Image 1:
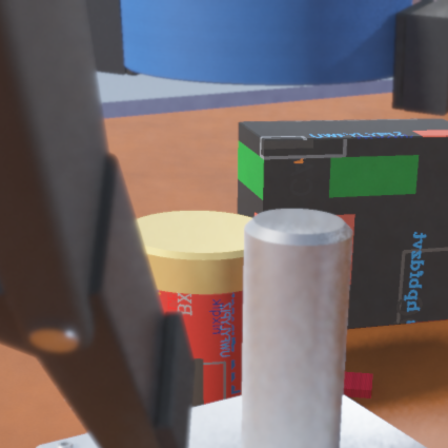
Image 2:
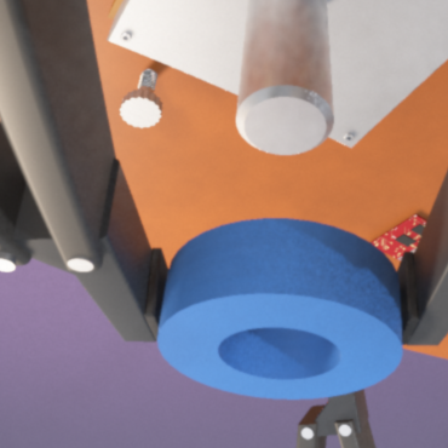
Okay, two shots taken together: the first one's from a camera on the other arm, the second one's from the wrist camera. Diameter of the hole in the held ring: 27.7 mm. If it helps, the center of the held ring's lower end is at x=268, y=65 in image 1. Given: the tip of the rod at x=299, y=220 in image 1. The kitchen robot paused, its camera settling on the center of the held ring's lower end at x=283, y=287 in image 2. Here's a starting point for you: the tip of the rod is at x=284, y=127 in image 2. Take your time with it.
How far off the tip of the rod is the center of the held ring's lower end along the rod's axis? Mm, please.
35 mm
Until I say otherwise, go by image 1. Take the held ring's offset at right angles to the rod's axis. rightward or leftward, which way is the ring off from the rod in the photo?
leftward
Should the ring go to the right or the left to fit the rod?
It should go to the right.
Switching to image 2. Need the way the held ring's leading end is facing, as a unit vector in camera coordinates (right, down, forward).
[0.04, -0.87, 0.49]
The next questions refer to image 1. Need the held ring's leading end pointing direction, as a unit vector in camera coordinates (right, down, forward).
[-0.02, 0.91, 0.42]
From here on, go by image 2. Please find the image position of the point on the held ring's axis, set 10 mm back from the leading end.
x=281, y=324
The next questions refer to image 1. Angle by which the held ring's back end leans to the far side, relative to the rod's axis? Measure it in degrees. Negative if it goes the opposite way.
+0.9
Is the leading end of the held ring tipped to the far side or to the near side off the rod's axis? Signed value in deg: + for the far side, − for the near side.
-0.9
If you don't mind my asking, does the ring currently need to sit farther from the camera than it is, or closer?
farther
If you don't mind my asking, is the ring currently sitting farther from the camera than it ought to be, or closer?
closer
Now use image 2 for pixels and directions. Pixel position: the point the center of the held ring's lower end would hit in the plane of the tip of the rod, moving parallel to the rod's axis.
x=285, y=175
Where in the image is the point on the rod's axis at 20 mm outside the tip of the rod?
x=283, y=188
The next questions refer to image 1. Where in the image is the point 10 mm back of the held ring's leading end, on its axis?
x=267, y=10
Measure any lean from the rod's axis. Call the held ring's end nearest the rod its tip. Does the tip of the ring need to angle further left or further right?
Further left
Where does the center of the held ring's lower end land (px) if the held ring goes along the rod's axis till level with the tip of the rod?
x=264, y=241
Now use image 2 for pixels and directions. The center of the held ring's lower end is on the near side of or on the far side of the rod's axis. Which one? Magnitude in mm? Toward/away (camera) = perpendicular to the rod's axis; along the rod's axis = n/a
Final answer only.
18 mm to the far side
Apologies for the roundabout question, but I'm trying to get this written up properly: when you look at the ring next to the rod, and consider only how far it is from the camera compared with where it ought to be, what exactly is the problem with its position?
It's too far from the camera
